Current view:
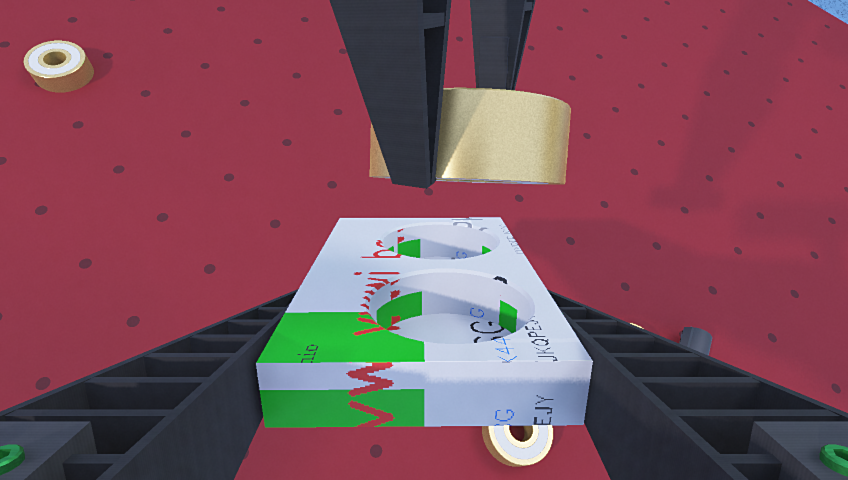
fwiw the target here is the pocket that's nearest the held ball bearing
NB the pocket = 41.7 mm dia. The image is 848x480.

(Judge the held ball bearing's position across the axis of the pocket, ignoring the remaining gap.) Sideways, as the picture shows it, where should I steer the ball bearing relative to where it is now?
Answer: Further left
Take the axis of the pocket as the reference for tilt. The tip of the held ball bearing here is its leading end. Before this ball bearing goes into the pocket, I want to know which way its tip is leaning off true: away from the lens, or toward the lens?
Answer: Toward the lens
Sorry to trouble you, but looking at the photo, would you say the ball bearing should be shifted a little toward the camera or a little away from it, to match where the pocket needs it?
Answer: away
